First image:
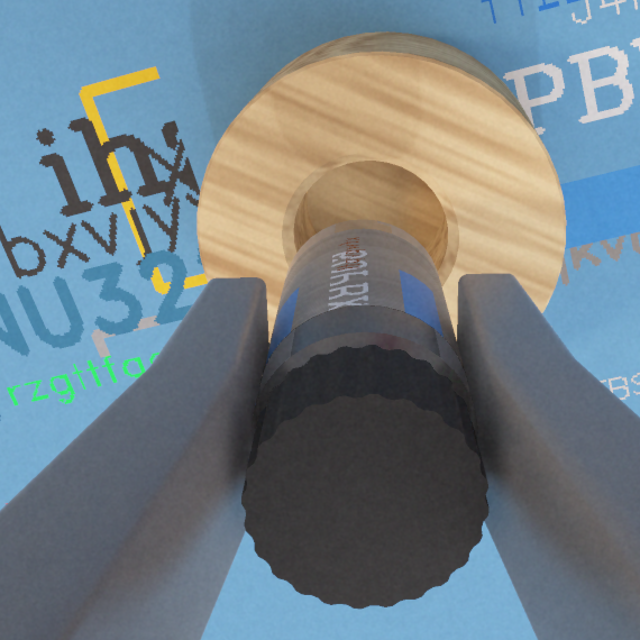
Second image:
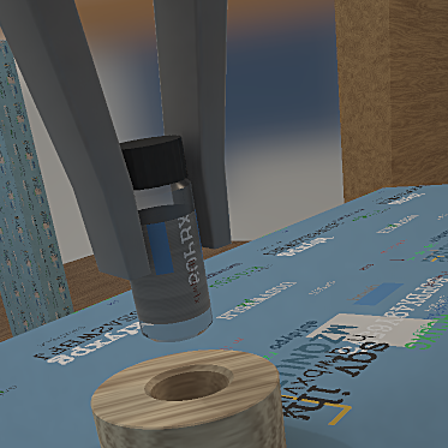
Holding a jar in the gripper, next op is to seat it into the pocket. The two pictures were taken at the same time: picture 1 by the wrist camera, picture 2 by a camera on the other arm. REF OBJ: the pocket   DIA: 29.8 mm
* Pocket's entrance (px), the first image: (370, 239)
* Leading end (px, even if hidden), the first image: (362, 291)
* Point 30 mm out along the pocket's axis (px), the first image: (360, 303)
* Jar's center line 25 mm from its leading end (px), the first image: (363, 350)
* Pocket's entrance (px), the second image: (189, 381)
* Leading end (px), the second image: (178, 329)
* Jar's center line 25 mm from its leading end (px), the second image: (165, 262)
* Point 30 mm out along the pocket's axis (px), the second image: (176, 304)
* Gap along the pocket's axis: 20.1 mm
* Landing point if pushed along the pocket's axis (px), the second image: (186, 380)
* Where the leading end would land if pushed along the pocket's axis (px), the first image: (368, 249)
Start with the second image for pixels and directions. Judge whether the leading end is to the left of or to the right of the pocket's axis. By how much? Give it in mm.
0.9 mm left
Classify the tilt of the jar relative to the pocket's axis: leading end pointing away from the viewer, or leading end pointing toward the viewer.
Away
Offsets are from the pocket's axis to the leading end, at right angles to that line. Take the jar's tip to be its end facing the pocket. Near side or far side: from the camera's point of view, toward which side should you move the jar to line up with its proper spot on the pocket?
Near side
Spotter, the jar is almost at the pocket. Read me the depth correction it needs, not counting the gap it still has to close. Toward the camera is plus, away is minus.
+2.0 mm
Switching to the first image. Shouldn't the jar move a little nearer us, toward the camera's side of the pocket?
Yes
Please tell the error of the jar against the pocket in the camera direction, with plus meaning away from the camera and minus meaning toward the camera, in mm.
+2.1 mm
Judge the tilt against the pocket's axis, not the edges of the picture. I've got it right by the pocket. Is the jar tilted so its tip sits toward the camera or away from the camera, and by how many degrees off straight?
Tip away from the camera, 3.8°
